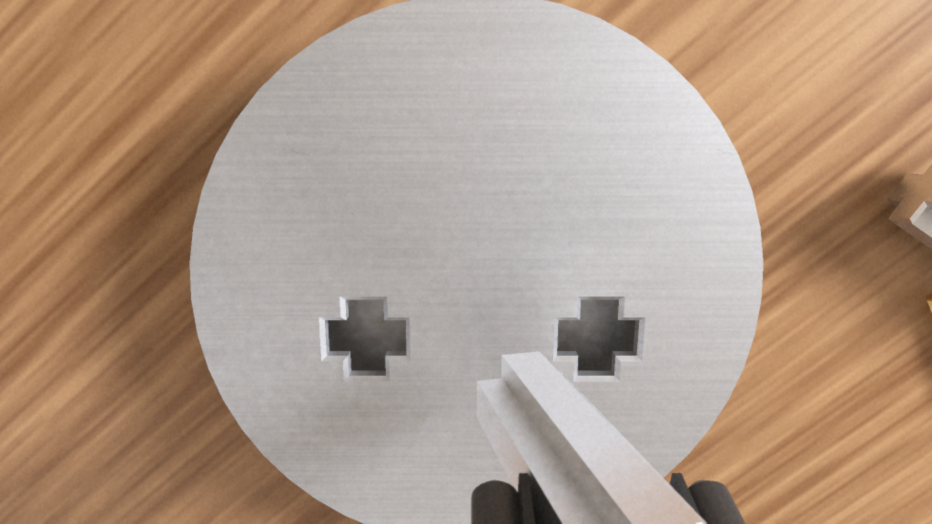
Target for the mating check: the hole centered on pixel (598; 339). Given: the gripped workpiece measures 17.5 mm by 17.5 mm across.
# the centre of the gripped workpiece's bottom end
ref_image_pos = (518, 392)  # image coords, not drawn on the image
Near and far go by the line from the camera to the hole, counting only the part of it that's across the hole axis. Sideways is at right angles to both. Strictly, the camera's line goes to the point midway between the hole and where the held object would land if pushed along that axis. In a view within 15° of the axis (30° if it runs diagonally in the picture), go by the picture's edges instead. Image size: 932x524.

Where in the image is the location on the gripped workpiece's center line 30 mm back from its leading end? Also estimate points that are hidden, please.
(582, 480)
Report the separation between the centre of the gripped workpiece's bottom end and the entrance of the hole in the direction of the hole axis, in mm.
16.9 mm
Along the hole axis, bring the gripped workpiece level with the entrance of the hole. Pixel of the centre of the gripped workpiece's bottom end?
(511, 359)
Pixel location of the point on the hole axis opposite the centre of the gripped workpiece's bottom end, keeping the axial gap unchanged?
(618, 370)
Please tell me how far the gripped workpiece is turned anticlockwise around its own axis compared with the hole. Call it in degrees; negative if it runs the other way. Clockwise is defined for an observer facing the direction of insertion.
0
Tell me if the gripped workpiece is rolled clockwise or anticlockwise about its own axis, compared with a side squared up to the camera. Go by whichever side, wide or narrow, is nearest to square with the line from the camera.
clockwise
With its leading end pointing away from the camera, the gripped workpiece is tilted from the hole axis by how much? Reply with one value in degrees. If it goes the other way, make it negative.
-6
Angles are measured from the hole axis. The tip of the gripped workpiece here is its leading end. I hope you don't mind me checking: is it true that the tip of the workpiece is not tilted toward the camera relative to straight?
No
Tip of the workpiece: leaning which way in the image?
Left
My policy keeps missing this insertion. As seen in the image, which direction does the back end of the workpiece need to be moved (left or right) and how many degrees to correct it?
Left, 12 degrees
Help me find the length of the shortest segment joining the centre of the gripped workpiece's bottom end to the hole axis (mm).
20.3 mm
